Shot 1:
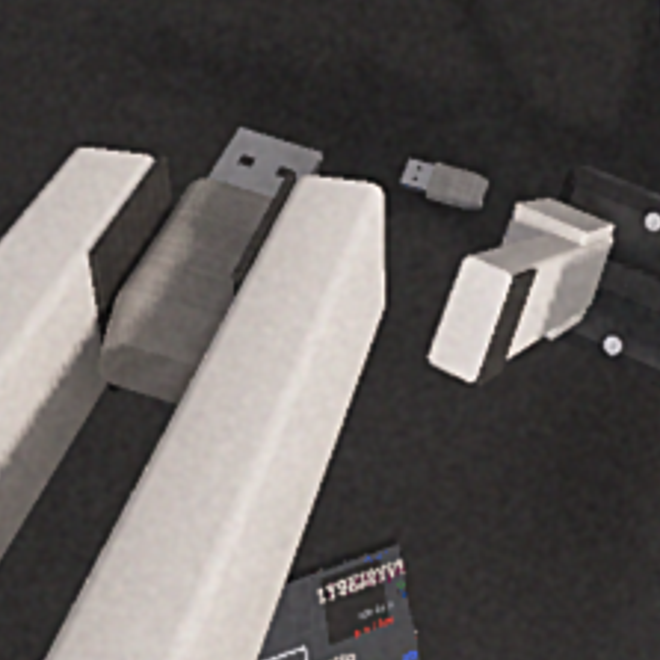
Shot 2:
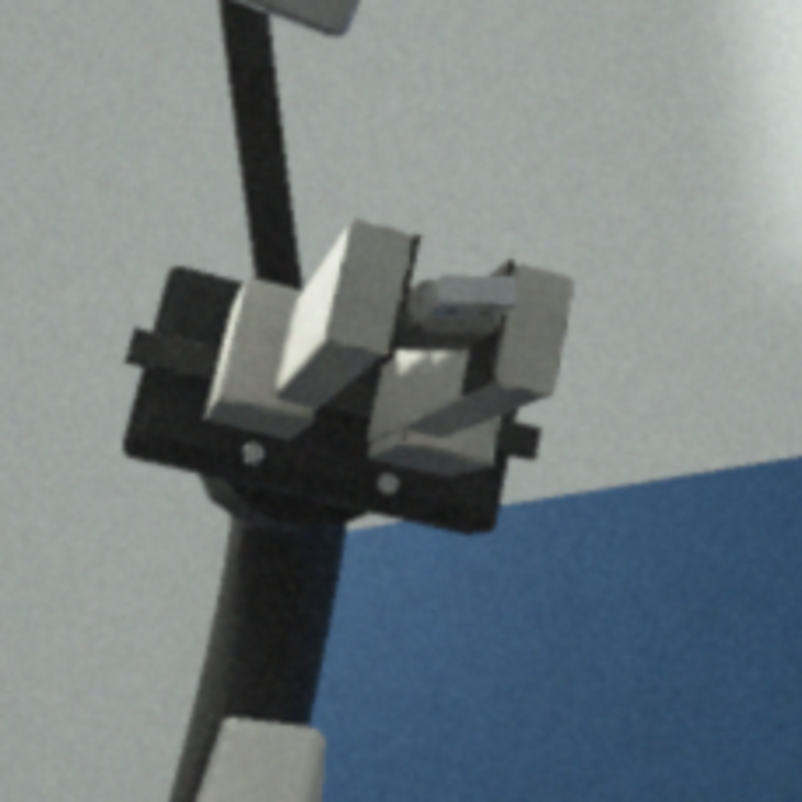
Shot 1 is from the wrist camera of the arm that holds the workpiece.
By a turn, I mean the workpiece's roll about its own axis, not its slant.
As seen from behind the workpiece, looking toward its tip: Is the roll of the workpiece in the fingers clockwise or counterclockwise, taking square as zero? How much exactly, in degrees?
clockwise, 13 deg
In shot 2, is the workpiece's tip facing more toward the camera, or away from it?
toward
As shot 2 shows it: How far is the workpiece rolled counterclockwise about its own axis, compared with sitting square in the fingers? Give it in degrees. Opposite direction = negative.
13
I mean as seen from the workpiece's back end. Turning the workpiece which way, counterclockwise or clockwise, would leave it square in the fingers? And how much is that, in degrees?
counterclockwise, 13 deg
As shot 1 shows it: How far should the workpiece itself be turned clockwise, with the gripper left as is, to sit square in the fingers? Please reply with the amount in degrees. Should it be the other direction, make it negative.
-13
